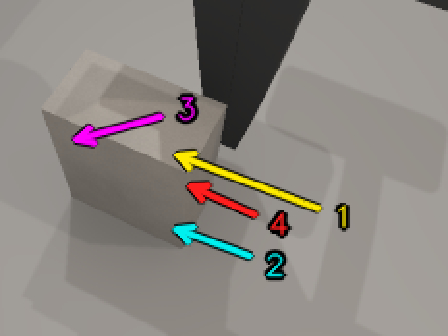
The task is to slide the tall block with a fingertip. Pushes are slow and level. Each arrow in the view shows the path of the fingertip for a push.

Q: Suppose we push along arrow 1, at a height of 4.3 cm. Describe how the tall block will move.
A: It slides along with almost no turn.

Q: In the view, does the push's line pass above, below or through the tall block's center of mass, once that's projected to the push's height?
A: Through it

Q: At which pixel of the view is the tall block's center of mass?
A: (138, 157)

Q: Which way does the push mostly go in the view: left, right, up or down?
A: left
